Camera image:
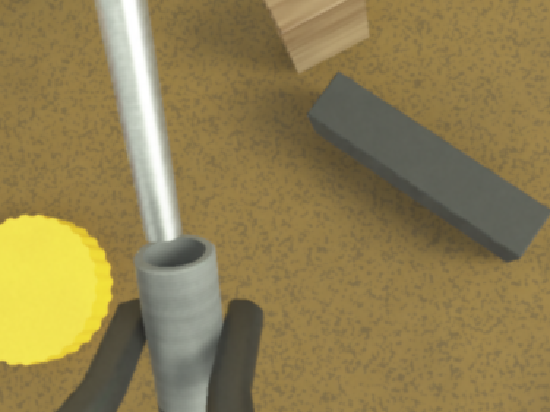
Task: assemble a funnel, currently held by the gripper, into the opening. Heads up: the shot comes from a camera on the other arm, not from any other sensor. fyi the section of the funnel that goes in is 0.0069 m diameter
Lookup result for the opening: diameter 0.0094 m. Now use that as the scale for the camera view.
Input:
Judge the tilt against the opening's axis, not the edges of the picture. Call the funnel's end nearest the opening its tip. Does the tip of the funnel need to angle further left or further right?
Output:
Further left
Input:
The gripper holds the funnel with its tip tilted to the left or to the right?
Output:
The tip is tilted to the right.
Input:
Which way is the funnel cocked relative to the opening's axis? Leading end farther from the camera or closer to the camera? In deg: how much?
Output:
Closer, 7.5°
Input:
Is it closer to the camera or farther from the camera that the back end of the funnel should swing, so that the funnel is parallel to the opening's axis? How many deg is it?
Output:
Closer, 7.5°
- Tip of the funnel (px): (164, 235)
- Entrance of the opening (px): (174, 251)
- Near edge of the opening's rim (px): (177, 266)
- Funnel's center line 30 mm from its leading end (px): (126, 31)
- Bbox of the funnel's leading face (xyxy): [145, 228, 182, 242]
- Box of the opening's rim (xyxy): [143, 237, 205, 267]
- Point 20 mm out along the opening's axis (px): (157, 126)
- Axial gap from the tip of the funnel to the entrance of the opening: 3 mm
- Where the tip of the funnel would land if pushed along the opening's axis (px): (166, 250)
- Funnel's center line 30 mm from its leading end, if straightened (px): (135, 33)
